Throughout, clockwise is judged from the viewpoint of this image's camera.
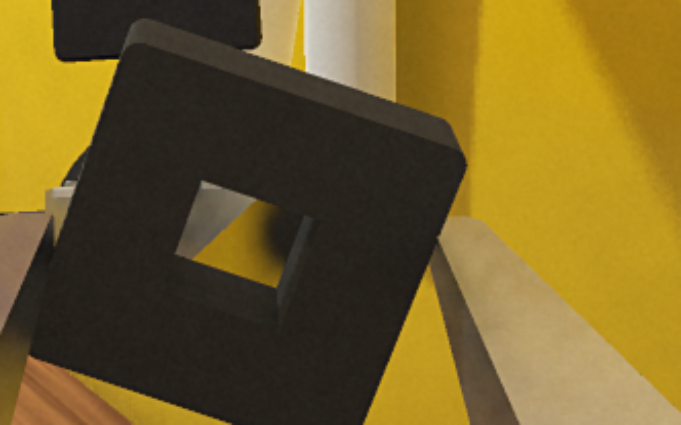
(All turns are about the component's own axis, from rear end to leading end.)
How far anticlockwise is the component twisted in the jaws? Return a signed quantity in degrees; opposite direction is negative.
-19
